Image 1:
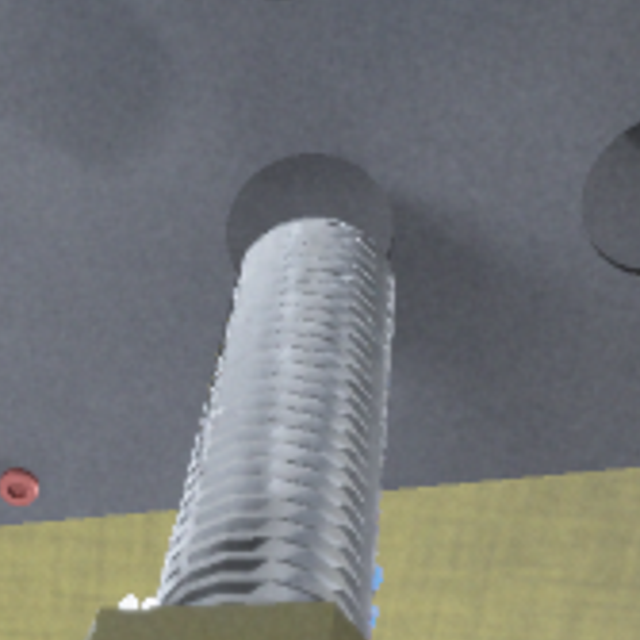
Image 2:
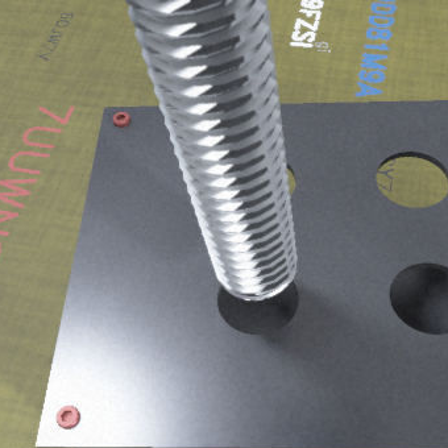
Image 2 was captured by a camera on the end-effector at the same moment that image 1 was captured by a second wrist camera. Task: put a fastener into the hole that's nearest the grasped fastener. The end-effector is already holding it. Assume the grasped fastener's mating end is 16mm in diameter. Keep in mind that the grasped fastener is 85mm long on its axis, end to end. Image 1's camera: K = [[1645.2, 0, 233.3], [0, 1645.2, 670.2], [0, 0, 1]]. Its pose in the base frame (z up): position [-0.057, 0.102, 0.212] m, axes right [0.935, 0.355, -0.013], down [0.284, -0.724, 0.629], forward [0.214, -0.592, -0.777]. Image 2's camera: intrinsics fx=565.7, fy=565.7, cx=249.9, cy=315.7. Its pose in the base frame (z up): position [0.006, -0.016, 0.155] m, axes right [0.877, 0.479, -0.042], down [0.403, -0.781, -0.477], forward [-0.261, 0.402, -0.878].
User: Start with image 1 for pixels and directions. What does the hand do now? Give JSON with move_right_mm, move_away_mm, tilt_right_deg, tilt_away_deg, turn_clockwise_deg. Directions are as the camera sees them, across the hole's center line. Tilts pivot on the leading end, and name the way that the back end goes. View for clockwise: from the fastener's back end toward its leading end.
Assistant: {"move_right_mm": -0.2, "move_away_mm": -0.3, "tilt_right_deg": 5, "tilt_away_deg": 1, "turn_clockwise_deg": 0}
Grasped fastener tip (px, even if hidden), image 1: x=315, y=289
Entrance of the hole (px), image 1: x=310, y=235
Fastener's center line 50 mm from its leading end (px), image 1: x=268, y=582
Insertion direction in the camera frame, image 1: [0.01, -0.63, 0.78]
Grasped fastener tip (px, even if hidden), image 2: x=257, y=268
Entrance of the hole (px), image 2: x=257, y=298
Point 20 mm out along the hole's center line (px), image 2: x=254, y=242
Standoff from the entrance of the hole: 12 mm
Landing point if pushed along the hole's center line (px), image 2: x=258, y=299
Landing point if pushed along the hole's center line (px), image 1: x=312, y=237
